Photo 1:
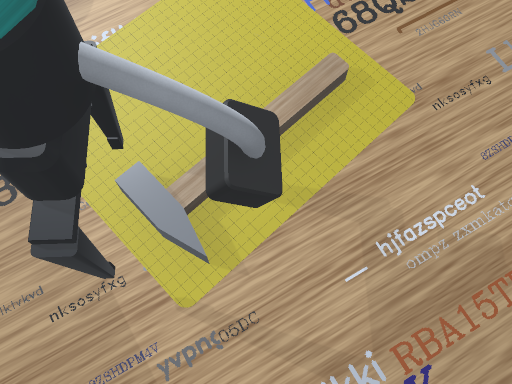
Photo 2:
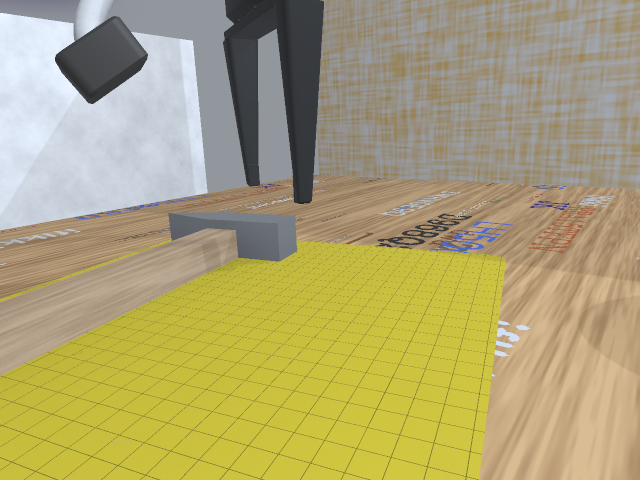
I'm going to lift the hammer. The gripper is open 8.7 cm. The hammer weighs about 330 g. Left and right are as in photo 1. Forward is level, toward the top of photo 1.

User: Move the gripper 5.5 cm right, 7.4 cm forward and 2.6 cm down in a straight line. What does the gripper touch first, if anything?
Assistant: The hammer
